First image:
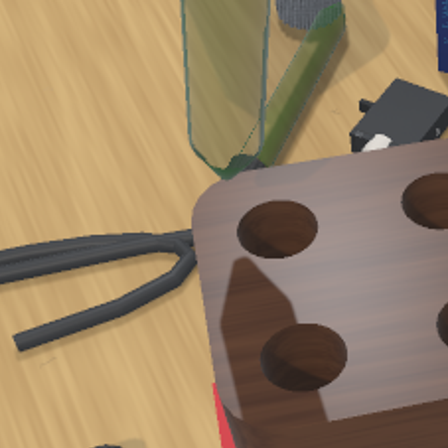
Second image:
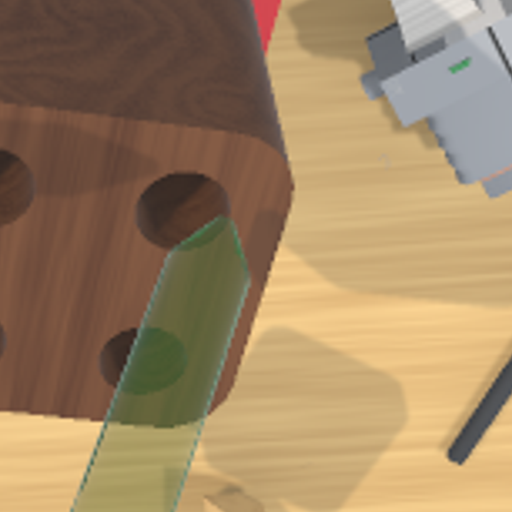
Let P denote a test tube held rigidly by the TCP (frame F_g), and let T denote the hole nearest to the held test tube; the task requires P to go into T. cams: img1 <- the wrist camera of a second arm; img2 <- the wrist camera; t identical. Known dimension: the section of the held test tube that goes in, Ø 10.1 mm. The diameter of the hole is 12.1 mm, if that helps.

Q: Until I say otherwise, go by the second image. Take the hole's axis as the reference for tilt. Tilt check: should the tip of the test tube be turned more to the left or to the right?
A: left
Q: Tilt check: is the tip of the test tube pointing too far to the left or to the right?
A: right
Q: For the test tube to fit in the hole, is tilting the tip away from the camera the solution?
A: Yes
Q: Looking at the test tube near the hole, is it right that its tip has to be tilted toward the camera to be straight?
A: No
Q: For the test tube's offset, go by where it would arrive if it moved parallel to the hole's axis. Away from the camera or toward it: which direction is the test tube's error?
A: Toward the camera.
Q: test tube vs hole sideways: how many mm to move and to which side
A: 4.8 mm, left
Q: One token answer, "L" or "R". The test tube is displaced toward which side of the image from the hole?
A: R
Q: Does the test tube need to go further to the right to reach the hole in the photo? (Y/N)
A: N
